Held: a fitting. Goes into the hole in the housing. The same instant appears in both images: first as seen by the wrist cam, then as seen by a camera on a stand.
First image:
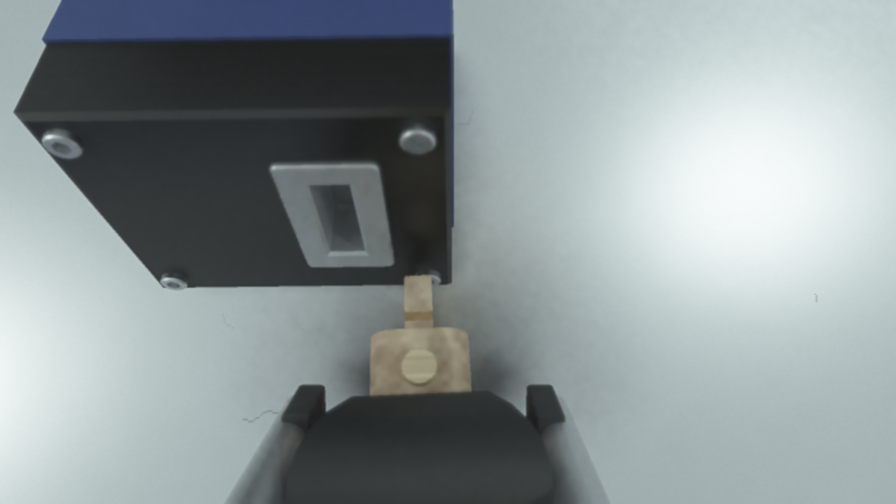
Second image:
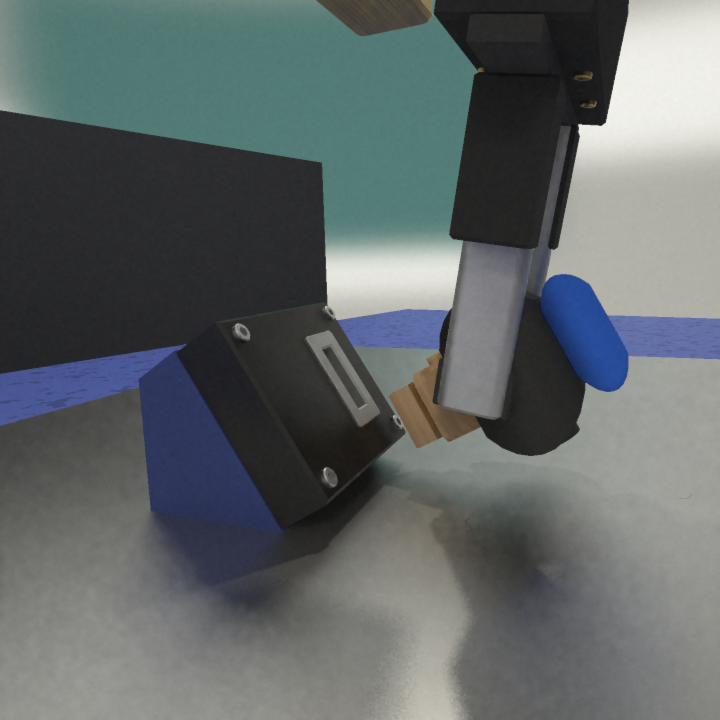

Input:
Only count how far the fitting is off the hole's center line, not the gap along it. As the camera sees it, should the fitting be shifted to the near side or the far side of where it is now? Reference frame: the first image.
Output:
the near side

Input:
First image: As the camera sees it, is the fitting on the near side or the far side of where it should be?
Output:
the far side

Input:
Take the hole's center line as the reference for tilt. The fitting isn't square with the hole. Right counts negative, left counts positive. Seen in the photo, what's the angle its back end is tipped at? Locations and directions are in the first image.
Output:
-2°

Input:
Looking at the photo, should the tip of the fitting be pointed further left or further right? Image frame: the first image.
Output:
It should be pointed further right.

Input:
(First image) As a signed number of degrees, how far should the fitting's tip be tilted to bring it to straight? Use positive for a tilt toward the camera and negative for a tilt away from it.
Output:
-3°

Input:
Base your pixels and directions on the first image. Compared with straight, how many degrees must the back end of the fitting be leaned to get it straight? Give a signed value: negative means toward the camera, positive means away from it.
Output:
-3°

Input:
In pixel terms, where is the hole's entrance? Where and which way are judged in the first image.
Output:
(338, 223)

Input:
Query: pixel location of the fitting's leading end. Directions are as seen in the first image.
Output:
(419, 295)

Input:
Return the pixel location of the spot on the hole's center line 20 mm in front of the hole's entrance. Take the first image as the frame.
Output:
(329, 315)

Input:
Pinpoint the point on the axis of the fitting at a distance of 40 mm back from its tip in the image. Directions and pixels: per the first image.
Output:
(423, 482)

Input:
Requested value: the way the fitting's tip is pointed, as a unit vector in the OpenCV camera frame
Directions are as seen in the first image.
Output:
[-0.04, -0.88, 0.47]

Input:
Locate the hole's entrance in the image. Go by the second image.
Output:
(345, 376)

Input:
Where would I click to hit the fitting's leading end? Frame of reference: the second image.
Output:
(404, 420)

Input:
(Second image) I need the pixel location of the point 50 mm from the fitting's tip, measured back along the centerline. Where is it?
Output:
(532, 355)

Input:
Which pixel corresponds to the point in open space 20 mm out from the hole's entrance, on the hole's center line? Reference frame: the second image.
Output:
(391, 345)

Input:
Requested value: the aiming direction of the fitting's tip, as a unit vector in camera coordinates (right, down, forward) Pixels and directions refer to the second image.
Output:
[-0.80, 0.46, 0.38]

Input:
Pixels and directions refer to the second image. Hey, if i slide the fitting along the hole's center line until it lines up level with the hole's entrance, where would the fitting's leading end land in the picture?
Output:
(396, 425)

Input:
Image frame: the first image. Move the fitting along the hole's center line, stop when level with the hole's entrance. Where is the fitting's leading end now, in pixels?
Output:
(419, 281)
